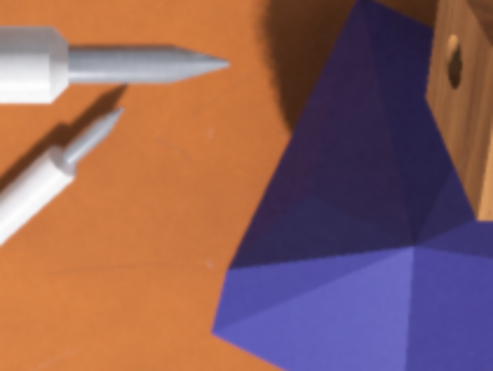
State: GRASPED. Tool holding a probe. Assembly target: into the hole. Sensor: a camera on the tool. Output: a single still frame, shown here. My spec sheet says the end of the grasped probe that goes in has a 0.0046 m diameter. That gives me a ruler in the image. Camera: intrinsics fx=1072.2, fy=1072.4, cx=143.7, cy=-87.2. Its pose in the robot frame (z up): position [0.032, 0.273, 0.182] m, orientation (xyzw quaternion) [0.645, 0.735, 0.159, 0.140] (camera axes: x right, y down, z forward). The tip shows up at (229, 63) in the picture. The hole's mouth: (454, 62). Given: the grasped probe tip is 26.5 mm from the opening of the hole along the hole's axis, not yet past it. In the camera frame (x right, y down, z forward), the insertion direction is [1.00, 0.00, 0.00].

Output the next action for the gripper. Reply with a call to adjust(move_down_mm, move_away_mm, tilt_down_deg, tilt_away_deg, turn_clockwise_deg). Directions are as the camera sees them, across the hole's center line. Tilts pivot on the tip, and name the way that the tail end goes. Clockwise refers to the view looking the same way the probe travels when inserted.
adjust(-0.1, -0.4, 0, 0, 0)
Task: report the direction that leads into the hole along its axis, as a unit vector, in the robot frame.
[-0.13, 0.99, 0.00]
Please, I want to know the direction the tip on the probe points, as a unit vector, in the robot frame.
[-0.13, 0.99, 0.00]
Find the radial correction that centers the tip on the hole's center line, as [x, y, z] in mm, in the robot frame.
[-0.3, 0.0, 0.3]
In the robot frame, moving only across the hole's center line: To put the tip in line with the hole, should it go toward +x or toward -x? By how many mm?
-x, 0.3 mm
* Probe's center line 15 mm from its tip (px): (102, 63)
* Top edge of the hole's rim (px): (452, 35)
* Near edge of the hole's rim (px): (461, 62)
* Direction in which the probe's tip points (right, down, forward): [1.00, 0.00, 0.00]
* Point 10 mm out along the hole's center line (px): (369, 62)
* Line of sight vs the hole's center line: 74.0°
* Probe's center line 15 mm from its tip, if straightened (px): (102, 63)
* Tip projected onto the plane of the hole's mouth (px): (453, 63)
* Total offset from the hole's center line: 0.4 mm
